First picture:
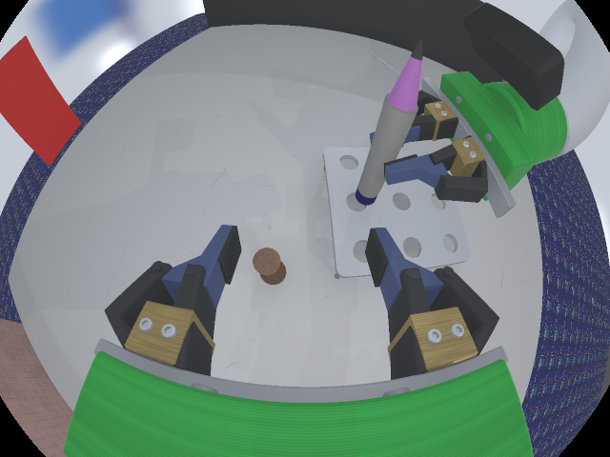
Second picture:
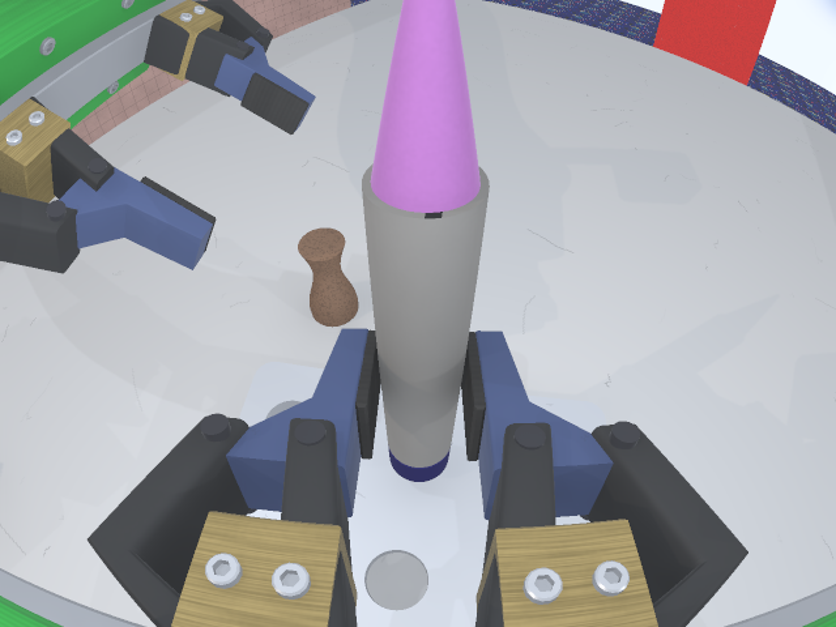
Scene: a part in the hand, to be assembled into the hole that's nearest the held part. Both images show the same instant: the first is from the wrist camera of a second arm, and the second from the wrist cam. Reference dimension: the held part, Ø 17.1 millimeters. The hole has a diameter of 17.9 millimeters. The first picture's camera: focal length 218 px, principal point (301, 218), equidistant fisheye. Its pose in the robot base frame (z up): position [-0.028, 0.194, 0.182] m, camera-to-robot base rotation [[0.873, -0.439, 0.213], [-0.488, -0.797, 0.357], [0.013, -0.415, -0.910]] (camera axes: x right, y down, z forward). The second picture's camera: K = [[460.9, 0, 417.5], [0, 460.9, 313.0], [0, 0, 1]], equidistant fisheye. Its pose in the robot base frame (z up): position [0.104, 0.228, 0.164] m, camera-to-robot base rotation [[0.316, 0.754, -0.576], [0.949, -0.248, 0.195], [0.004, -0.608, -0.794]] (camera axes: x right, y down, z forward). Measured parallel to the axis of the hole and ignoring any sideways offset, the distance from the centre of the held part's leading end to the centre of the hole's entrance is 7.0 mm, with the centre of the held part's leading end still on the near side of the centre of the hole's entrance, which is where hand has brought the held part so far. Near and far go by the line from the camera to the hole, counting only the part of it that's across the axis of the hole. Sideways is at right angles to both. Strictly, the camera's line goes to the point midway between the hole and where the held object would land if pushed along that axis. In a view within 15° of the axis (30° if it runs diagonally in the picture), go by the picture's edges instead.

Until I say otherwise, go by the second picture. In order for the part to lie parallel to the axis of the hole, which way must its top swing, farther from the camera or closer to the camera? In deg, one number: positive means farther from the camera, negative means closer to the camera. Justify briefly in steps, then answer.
If it were straight, the part would be seen about 20° from end-on
It's seen about 23° from end-on
Its top leans 23 - 20 = 3° farther from the camera, so its lower end points closer to the camera
Final answer: -3
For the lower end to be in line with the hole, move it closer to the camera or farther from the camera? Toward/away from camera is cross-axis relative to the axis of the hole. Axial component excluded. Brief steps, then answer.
The second picture: lower end at (419, 455), hole at (418, 446)
The first picture: lower end at (365, 196), hole at (356, 201)
Let g be the gap along the axis, d the offset away from the second picture's camera, and s the offset to the right in the second picture
s ≈ 0.2 mm
In the second picture it looks -2.9 mm out along the axis: 0.36 g + 0.93 d = -2.9
In the first picture it looks 7.0 mm out along the axis: 0.54 g - 0.53 d + 0.66 s = 7.0
Solving: g = 7.0 mm, d = -5.8 mm
Final answer: farther
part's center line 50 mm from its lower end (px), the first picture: (382, 156)
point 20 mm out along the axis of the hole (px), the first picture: (362, 188)
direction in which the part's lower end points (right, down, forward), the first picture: [0.04, 0.41, 0.91]
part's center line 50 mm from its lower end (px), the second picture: (421, 358)
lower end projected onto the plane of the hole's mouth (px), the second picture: (419, 463)
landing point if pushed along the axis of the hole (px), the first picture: (363, 200)
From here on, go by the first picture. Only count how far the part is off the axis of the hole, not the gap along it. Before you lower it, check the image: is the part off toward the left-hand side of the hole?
No
